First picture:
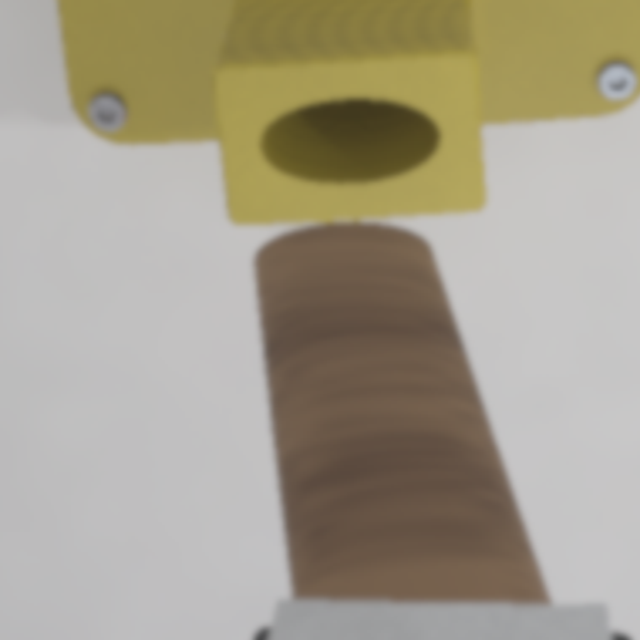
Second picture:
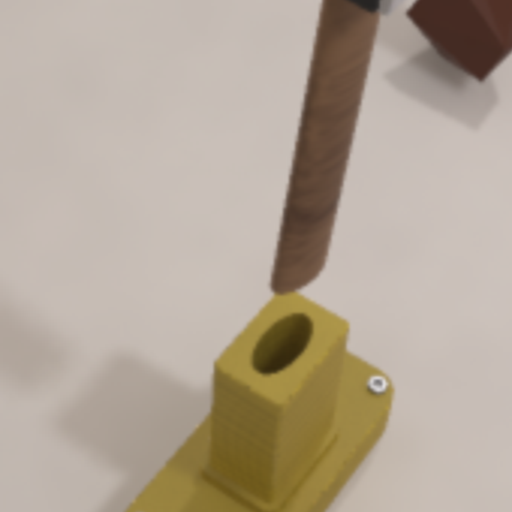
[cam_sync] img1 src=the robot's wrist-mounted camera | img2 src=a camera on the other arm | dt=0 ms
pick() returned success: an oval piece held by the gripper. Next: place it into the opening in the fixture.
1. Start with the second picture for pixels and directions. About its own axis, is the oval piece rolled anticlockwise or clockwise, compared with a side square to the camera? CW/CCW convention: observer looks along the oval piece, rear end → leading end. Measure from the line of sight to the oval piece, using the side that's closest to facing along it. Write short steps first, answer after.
Across its leading end, its midline runs from [287, 267] to [308, 281]
Square to the camera, that would run from [284, 271] to [311, 277]
So it's rolled about 28° clockwise
Answer: clockwise
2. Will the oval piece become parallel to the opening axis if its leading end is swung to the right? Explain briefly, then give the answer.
Leading end at [297, 274]
50 mm back along its center line: [336, 85]
If it were straight, that would be at [318, 102]
The difference has a component of 15.8 px to the right
At about 5.43 px/mm, that's 15.8 / 5.43 = 2.9 mm
Its rear end leans asin(2.9 / 50) = 3° that way, so its leading end points to the left
Answer: yes
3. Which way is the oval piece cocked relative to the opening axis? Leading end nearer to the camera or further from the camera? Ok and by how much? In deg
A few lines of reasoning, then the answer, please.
Leading end at [297, 274]
50 mm back along its center line: [336, 85]
If it were straight, that would be at [318, 102]
The difference has a component of 19.8 px further from the camera
At about 3.7 px/mm, that's 19.8 / 3.7 = 5.4 mm
Its rear end leans asin(5.4 / 50) = 6° that way, so its leading end points nearer to the camera
Answer: 6° nearer
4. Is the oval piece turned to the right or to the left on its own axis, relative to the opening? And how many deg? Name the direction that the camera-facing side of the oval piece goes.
4° left
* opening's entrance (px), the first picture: [350, 141]
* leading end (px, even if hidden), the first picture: [342, 253]
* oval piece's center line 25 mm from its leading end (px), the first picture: [368, 371]
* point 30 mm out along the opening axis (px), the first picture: [339, 254]
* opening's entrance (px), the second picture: [282, 343]
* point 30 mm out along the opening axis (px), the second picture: [292, 258]
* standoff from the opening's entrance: 26.0 mm
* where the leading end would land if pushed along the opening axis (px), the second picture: [289, 347]
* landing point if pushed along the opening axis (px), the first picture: [351, 156]
